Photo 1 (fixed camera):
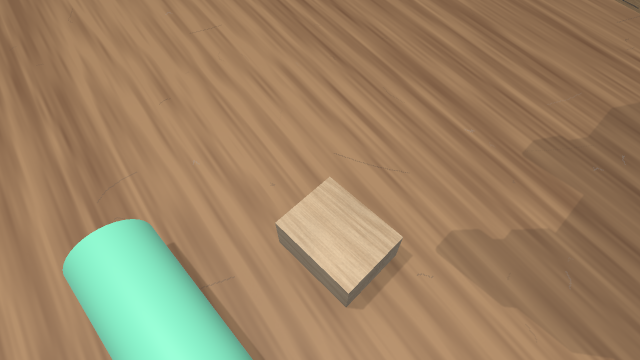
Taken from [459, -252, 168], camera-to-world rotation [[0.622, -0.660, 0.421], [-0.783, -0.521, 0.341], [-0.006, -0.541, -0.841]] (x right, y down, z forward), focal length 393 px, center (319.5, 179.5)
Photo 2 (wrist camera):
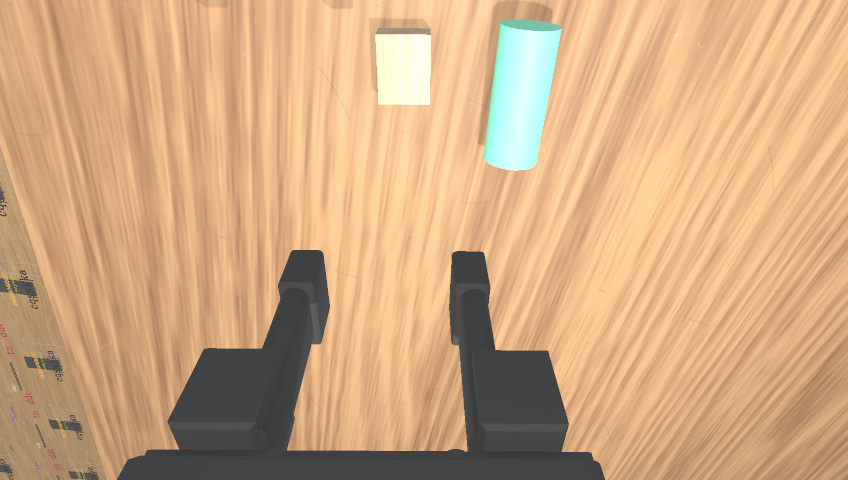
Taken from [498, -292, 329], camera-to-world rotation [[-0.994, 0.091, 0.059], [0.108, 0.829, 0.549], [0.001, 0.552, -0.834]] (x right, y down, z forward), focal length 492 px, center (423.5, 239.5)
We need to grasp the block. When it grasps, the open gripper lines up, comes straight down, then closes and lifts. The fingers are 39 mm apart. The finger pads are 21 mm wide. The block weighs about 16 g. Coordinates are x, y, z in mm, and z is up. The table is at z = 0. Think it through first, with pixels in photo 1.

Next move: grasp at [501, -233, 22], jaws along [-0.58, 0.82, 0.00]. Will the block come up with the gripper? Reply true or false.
Open fingertips: [298, 286] and [403, 292]
Their height above the table: 22 mm
Way in: clear.
Between the pads: nothing. They close 3 mm short of it.
Answer: false
